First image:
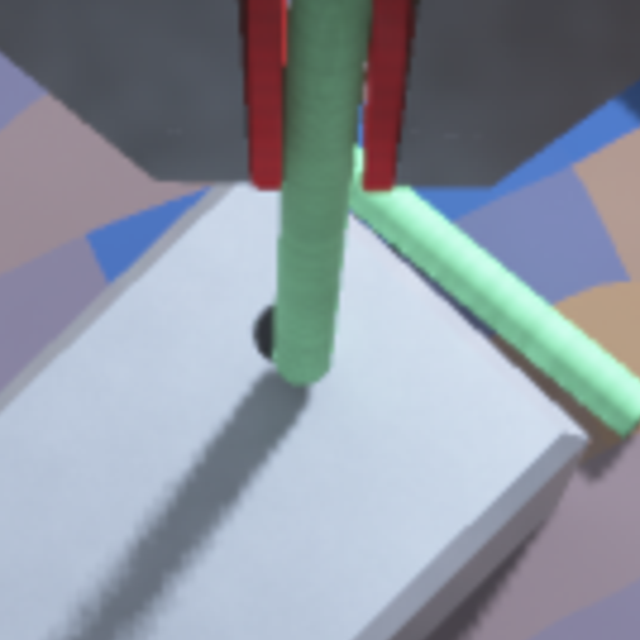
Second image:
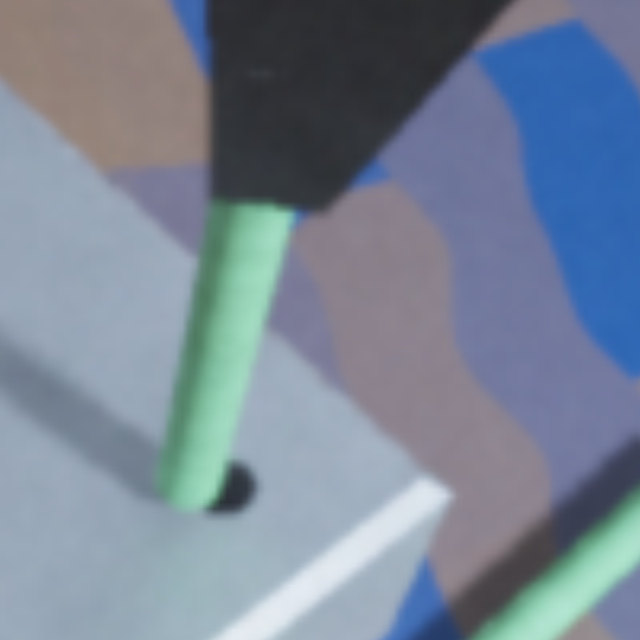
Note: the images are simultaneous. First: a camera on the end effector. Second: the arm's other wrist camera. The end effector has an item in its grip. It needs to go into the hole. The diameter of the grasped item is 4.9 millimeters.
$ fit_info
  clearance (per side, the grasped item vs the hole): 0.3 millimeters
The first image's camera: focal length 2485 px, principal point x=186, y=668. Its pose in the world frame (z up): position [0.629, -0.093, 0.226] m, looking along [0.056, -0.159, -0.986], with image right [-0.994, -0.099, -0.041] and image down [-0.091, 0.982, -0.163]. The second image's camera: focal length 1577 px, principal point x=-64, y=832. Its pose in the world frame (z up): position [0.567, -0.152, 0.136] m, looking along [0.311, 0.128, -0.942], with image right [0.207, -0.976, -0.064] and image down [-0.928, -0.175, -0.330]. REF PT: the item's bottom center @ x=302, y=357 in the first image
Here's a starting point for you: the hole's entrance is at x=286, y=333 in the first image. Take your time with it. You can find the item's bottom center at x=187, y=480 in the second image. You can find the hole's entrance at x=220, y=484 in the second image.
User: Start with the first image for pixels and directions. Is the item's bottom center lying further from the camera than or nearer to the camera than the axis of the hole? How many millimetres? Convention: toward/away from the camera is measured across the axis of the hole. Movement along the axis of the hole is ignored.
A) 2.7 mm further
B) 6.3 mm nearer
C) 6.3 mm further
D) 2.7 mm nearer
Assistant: D
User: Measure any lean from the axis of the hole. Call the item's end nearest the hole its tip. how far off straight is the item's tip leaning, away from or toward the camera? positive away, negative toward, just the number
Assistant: -2°
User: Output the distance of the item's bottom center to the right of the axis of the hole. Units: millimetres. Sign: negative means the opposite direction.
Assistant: 1.4
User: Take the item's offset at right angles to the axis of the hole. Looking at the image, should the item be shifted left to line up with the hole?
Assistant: Yes
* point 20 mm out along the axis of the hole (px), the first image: x=285, y=254
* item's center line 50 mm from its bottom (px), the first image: x=323, y=98
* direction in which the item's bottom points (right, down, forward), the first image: [0.02, 0.20, 0.98]
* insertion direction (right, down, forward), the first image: [0.04, 0.16, 0.99]
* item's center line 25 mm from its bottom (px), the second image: x=235, y=271
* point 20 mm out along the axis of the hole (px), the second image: x=252, y=323
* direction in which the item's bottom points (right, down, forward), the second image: [0.03, 0.31, 0.95]
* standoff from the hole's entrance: 2.4 mm
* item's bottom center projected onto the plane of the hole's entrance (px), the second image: x=184, y=497
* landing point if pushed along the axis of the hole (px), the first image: x=302, y=365
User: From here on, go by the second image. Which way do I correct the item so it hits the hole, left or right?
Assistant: right
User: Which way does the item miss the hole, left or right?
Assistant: left
